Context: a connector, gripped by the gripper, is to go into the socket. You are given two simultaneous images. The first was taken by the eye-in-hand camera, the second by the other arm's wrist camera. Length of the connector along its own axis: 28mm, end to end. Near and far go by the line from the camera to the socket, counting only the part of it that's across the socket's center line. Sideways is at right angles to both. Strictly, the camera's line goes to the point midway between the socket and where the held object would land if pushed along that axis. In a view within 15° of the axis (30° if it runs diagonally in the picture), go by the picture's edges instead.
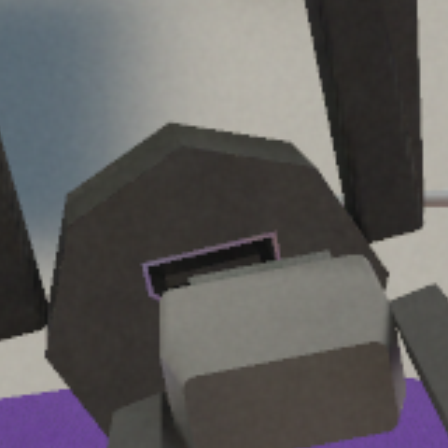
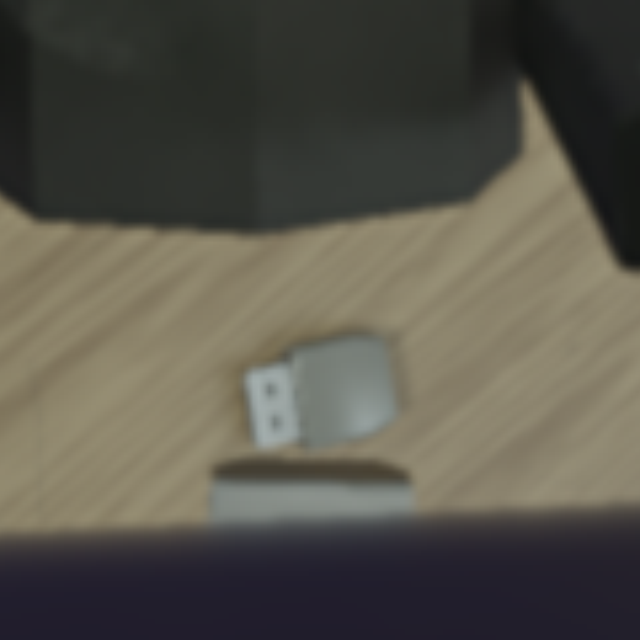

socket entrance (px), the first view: (214,272)
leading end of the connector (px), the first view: (262,284)
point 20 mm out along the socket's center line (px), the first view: (239,330)
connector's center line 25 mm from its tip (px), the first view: (288,389)
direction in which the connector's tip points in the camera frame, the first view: [-0.05, -0.22, 0.97]
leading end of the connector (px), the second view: (311,469)
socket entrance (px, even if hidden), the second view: (258,180)
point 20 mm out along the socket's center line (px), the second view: (263,457)
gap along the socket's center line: 19.5 mm
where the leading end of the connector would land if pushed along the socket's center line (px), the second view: (307,192)
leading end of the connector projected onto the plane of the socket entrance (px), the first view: (235,234)
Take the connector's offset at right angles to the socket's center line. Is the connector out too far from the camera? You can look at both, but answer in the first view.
No
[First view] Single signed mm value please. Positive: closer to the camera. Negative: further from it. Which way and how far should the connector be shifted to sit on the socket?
-3.1
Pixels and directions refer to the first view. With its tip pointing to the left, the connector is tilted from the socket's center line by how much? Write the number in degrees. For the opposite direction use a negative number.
-5
